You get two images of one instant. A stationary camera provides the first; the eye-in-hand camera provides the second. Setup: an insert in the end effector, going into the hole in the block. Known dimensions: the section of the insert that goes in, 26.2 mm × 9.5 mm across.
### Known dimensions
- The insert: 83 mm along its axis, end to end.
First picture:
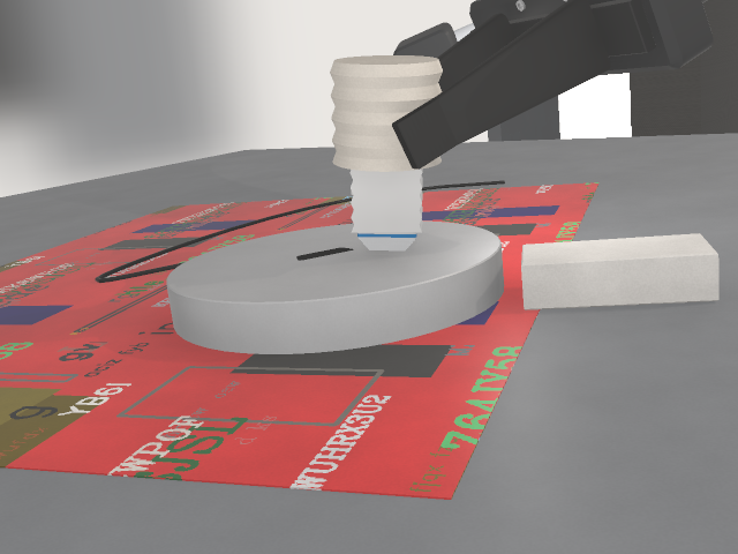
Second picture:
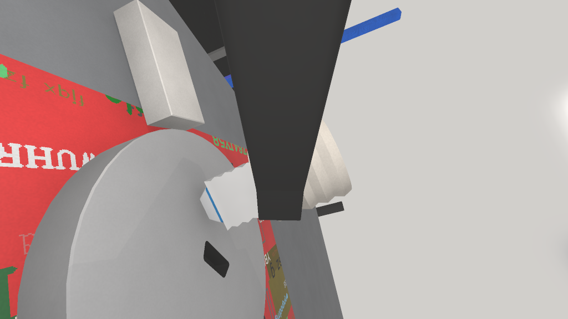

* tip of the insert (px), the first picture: (387, 248)
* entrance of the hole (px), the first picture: (323, 253)
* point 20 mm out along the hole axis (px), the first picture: (318, 210)
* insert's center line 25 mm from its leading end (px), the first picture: (387, 194)
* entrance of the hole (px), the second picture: (216, 260)
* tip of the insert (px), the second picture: (206, 207)
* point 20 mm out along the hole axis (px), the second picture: (247, 253)
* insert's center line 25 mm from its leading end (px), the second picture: (243, 192)
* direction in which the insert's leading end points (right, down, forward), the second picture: [-0.91, 0.39, 0.13]
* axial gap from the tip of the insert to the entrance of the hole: 1.2 mm
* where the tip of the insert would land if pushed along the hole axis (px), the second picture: (205, 208)
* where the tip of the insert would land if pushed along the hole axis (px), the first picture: (388, 251)
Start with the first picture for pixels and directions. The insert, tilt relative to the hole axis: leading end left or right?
left
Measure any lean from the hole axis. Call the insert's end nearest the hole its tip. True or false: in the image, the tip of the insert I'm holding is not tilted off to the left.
False
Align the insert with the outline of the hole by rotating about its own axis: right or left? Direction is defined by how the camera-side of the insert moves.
right
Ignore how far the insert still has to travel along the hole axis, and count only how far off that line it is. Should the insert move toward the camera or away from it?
away
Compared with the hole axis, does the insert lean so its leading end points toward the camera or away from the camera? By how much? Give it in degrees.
6° away
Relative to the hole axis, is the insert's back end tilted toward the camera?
yes
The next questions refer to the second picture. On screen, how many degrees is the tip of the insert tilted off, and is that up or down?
7°, down
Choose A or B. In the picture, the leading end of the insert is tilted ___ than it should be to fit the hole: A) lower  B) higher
A
